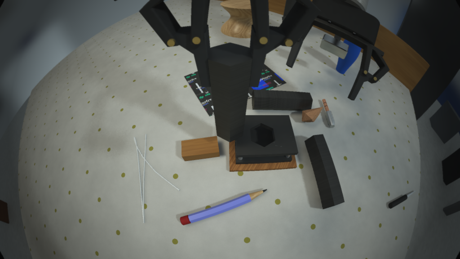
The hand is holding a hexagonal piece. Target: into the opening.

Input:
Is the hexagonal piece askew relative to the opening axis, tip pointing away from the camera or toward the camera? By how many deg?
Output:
0°

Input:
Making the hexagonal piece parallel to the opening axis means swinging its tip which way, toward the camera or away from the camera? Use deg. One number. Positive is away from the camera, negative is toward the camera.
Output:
0

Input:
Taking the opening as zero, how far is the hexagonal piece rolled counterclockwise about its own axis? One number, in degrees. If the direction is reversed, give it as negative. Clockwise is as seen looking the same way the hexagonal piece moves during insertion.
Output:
-1

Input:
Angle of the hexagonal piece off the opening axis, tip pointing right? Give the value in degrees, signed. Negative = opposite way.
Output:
0
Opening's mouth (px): (262, 134)
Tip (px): (229, 129)
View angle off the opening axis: 33°
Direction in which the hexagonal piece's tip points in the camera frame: [0.00, 0.54, 0.84]
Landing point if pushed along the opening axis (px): (229, 134)
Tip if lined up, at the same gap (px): (264, 129)
